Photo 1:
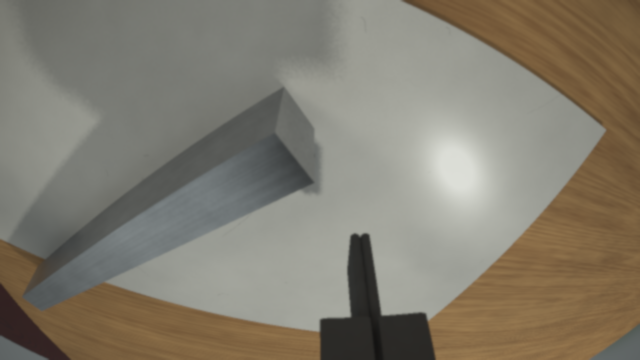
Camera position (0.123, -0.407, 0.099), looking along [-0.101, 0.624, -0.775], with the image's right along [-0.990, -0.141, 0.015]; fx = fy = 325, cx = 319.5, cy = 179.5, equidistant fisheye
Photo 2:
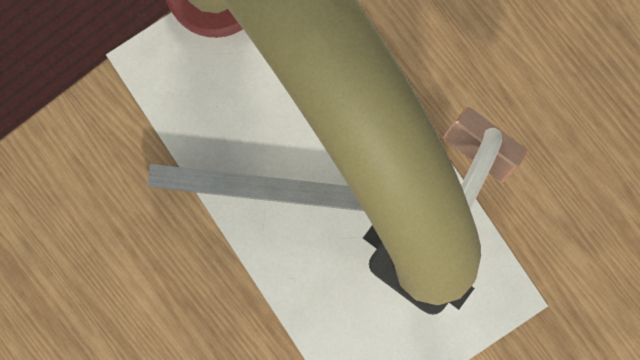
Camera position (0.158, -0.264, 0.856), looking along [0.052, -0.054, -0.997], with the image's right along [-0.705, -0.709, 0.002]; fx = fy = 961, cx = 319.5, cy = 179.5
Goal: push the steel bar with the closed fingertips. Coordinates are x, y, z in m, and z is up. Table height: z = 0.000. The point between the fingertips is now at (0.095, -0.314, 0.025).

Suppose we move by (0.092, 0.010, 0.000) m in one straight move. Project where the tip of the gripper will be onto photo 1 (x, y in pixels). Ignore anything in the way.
(127, 242)

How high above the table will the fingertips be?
0.025 m

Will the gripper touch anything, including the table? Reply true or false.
true
